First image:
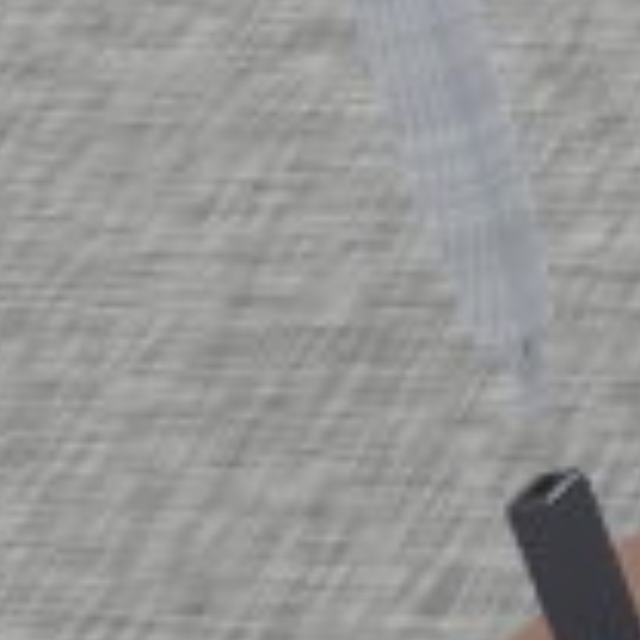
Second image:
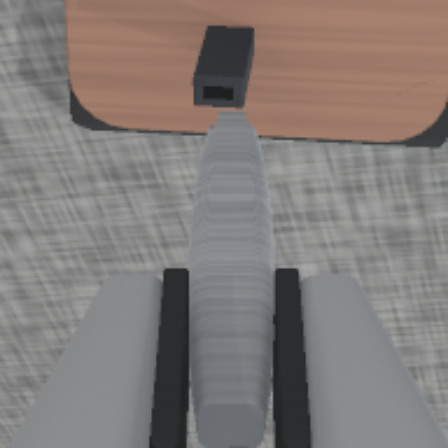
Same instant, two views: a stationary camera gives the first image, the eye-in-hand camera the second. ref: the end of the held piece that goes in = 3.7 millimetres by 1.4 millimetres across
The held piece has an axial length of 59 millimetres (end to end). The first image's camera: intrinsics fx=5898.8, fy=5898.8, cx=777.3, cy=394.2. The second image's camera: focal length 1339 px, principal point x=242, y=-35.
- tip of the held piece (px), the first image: x=543, y=420
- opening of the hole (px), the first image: x=543, y=486
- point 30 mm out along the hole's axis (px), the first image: x=421, y=159
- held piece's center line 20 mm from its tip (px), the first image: x=473, y=196
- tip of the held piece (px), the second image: x=232, y=115
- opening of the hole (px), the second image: x=218, y=93
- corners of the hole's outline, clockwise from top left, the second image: x=202, y=85, x=233, y=87, x=233, y=100, x=202, y=98
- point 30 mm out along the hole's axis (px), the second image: x=189, y=214
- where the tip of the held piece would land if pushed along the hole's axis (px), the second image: x=235, y=98
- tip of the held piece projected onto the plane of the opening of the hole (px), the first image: x=562, y=473
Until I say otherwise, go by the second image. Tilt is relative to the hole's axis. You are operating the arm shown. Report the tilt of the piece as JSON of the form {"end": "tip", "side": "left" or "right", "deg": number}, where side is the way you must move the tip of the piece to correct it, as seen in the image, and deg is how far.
{"end": "tip", "side": "right", "deg": 5}
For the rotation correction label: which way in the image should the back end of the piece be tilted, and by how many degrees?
Left, 5°
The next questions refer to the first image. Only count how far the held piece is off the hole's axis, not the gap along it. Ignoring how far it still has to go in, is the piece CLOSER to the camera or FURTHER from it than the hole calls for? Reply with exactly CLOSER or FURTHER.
FURTHER
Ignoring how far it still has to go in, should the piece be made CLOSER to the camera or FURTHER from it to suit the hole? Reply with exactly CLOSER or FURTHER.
CLOSER
